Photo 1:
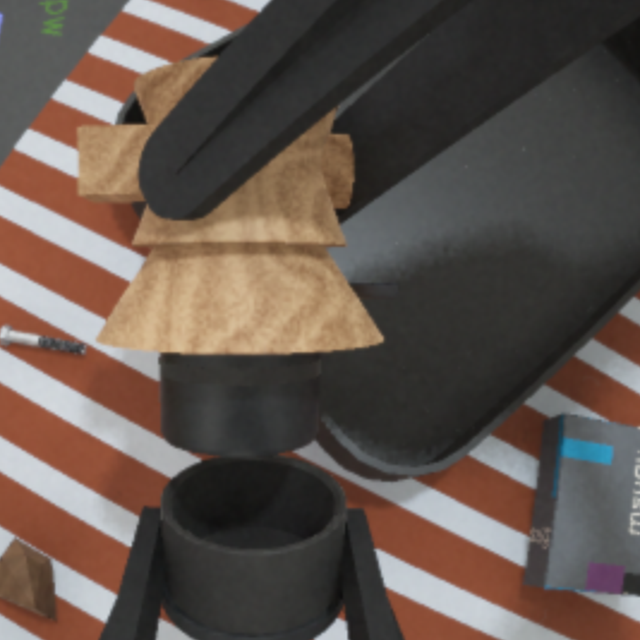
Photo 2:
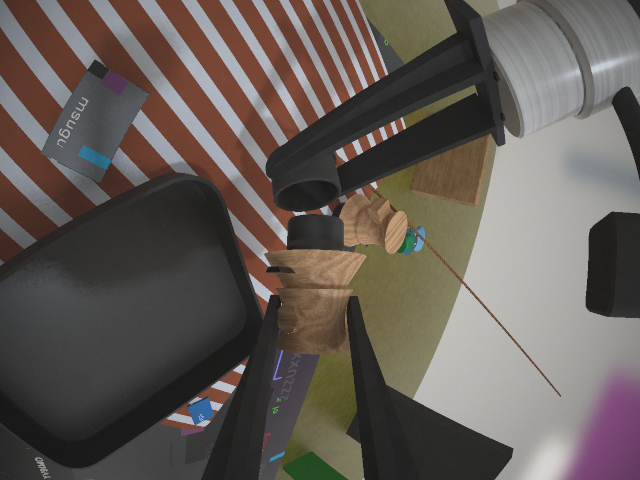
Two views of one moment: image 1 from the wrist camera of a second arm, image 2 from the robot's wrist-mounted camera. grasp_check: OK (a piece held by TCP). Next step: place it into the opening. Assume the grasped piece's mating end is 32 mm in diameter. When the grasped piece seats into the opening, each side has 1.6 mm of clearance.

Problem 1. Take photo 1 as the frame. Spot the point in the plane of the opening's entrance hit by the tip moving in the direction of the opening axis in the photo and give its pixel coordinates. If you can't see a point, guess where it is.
[239, 498]

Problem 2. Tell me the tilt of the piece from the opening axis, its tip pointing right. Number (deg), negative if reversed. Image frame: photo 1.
0

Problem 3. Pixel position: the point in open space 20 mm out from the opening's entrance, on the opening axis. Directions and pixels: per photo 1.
[254, 412]

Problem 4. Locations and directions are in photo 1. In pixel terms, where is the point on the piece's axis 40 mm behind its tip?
[239, 237]

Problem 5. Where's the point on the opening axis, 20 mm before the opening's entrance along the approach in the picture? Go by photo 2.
[313, 228]

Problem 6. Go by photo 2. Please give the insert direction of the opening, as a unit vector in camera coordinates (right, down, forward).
[-0.17, -0.93, 0.32]

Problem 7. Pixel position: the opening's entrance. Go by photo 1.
[253, 496]

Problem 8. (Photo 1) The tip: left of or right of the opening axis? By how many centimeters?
Left, 0.3 cm

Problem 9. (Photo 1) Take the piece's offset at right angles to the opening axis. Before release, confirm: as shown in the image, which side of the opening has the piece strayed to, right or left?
Left

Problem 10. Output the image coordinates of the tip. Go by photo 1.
[239, 436]

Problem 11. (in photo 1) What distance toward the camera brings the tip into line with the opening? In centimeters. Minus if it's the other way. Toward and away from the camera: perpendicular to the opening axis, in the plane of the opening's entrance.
-0.1

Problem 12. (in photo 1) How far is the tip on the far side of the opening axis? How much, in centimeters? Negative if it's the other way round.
-0.1

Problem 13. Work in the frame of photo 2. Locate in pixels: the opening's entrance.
[307, 197]

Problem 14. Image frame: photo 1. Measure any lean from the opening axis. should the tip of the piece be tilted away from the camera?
yes

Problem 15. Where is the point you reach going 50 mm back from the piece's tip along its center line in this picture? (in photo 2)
[314, 309]

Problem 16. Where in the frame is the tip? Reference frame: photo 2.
[315, 221]

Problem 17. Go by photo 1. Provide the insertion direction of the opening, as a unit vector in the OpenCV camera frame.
[-0.02, 0.93, 0.37]

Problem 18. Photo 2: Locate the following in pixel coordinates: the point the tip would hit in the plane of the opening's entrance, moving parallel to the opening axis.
[311, 198]
